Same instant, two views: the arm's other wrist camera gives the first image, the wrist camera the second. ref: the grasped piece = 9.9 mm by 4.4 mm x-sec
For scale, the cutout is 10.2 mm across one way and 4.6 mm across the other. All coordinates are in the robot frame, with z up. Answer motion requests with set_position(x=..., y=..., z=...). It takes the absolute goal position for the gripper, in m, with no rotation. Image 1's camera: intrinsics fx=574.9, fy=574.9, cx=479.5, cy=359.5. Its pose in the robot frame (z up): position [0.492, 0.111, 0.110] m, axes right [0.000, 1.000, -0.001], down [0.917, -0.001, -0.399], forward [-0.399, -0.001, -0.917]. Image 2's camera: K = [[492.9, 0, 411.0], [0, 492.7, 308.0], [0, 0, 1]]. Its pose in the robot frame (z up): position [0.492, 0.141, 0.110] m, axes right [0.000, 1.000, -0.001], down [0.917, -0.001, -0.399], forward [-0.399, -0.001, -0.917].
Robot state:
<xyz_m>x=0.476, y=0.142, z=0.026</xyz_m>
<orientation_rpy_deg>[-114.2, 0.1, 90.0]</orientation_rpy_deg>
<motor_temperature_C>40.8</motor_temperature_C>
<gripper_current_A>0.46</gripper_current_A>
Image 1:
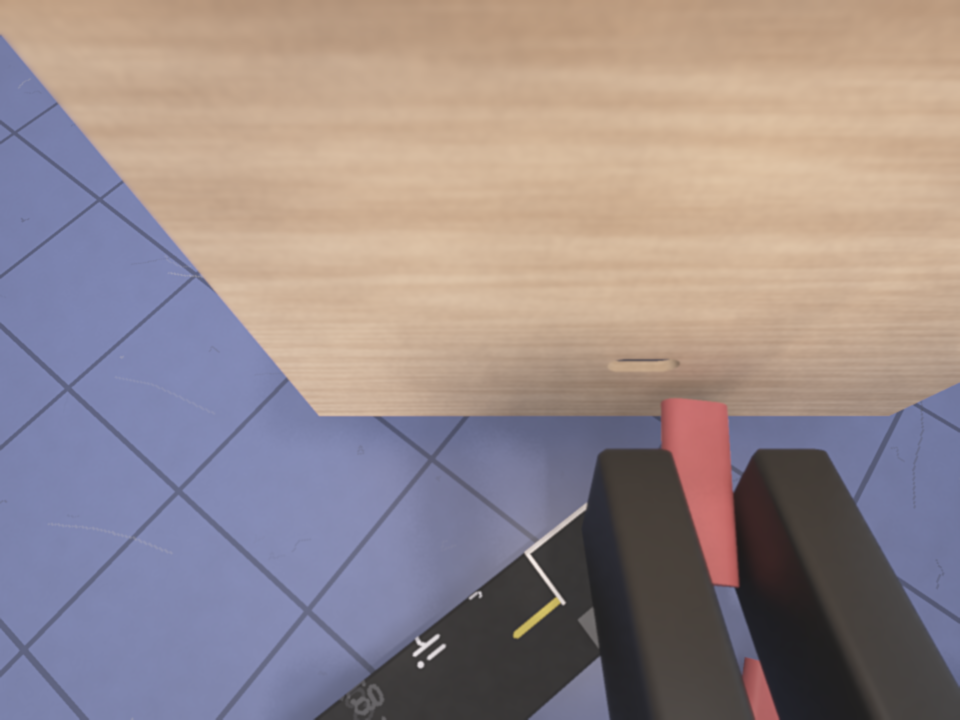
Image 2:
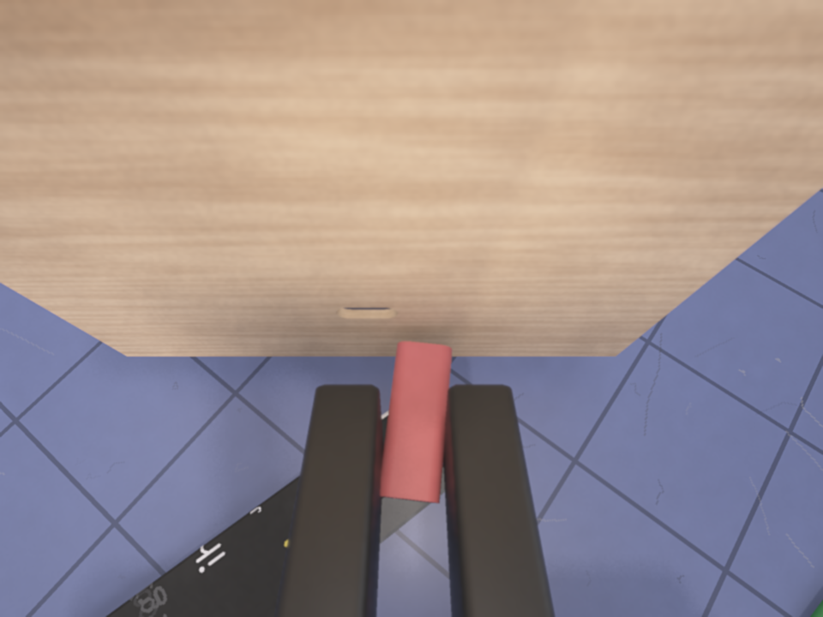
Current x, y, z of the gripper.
x=0.476, y=0.142, z=0.026
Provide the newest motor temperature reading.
40.8 C
